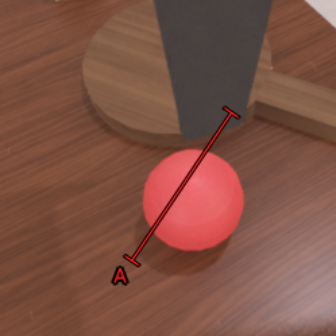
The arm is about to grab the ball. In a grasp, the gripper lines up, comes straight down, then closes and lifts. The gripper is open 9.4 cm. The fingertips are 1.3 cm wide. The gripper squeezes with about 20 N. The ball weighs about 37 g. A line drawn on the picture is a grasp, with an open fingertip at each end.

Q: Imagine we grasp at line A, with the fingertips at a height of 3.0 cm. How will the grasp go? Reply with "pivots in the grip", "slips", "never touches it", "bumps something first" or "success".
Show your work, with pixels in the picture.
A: Open fingertips: (131, 260) and (231, 112)
Way in: clear.
The fingers overlap it by 1.9 cm from their tips.
Width at the pads: 4.6 cm
Once gripped, the pads press on it about 15° from head-on.
Weight: about 37 g
Center of mass: (193, 199), 0.7 cm horizontally from the middle of where it's gripped
The pads can hold that.
Answer: success
